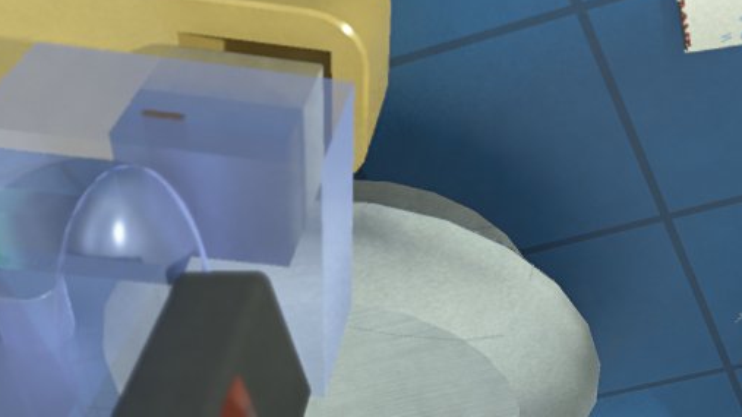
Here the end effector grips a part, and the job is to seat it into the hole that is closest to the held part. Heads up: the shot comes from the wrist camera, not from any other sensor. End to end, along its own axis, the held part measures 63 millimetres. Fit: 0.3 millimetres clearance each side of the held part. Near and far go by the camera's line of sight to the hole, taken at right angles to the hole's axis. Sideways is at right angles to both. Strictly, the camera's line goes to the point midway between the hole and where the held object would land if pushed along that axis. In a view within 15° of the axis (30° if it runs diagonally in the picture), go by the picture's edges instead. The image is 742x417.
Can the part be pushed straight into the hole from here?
Yes. It's lined up and straight, so guide it straight in.

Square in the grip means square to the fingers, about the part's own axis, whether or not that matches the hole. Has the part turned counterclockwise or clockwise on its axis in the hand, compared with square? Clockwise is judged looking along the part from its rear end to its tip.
Clockwise

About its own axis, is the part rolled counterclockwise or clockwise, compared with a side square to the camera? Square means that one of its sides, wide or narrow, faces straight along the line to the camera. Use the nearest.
Counterclockwise

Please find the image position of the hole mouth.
(258, 100)

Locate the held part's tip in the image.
(253, 108)

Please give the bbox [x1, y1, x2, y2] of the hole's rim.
[177, 31, 332, 161]

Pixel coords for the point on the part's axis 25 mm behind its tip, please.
(190, 230)

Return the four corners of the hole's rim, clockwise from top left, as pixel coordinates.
(177, 31), (331, 51), (332, 161), (191, 145)

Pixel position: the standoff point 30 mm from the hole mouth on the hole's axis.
(184, 248)

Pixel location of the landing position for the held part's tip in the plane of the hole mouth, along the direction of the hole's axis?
(257, 100)

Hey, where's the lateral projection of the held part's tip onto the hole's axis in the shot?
(254, 108)

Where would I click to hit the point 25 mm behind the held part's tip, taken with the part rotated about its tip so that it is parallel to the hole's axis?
(191, 231)

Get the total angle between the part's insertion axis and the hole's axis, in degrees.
0
